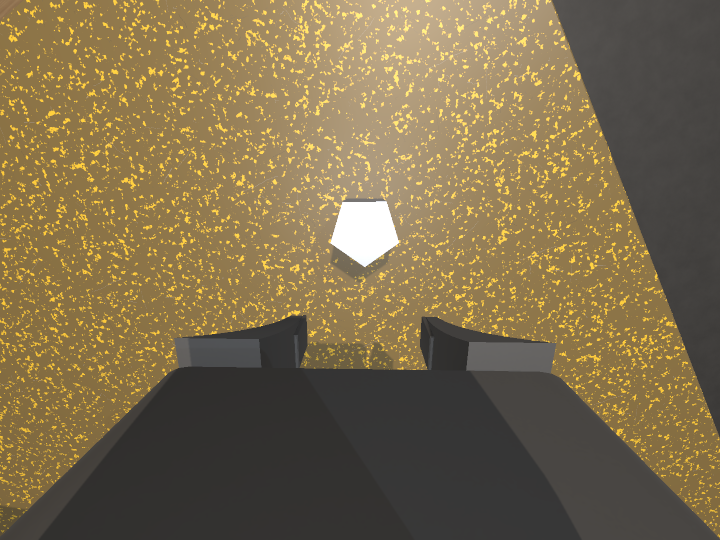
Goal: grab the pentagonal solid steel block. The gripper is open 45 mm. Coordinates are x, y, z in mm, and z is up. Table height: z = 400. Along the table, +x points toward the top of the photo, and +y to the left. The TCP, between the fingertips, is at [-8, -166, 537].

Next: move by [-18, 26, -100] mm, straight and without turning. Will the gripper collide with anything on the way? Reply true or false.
false

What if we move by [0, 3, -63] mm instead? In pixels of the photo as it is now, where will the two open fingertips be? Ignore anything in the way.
[320, 282] and [397, 283]

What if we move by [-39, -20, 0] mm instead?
[358, 413] and [464, 414]
